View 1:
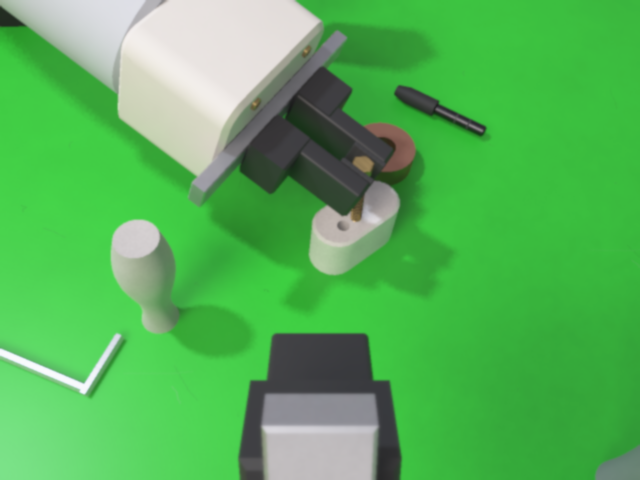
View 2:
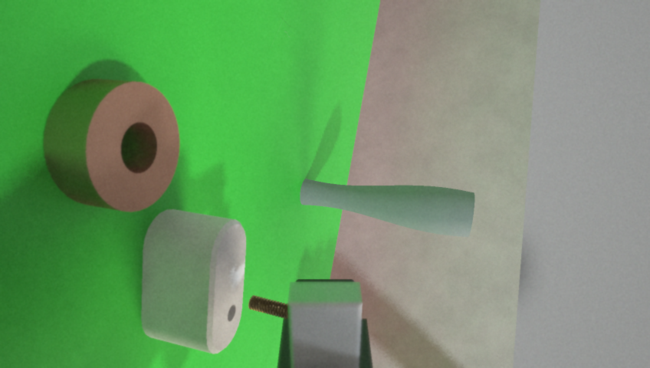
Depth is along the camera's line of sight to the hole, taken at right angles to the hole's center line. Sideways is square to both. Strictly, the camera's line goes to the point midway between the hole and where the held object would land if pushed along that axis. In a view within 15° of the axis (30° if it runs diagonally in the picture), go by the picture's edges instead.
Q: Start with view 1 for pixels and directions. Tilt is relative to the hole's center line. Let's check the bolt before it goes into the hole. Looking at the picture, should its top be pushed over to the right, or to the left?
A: Right
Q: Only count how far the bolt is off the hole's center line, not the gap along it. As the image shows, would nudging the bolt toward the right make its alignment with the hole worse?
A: Yes
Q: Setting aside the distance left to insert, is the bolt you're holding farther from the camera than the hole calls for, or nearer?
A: Farther
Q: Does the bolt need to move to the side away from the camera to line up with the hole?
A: No
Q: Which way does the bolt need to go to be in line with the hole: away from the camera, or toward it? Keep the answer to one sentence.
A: It needs to go toward the camera.
